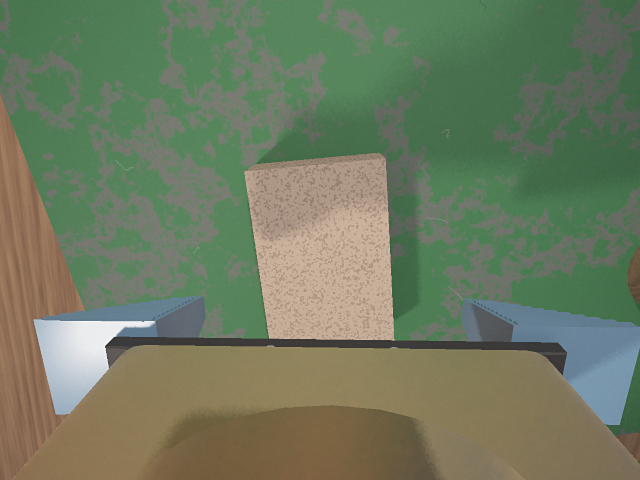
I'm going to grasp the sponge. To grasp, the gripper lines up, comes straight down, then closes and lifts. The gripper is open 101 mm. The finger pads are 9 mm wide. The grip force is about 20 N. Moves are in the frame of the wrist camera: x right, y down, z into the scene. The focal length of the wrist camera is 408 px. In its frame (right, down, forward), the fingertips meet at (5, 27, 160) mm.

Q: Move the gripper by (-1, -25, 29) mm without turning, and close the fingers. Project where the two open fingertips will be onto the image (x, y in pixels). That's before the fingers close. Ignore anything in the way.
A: (219, 243) and (437, 245)

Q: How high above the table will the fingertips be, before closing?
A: 31 mm

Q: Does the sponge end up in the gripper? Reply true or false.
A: false
